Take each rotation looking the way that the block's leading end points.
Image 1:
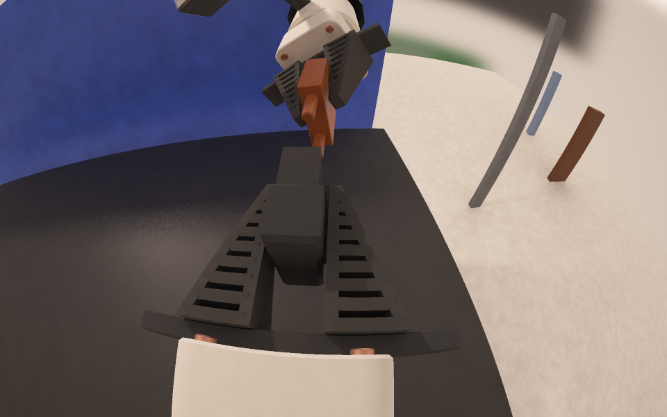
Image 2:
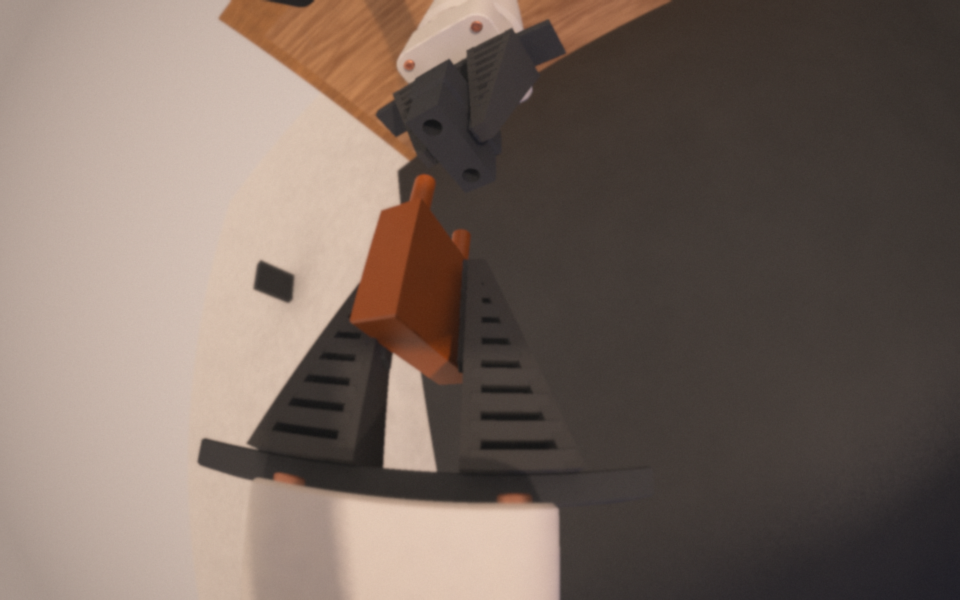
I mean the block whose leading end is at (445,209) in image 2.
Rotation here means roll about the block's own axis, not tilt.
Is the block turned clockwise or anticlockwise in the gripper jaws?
Anticlockwise

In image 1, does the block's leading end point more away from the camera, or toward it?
Toward
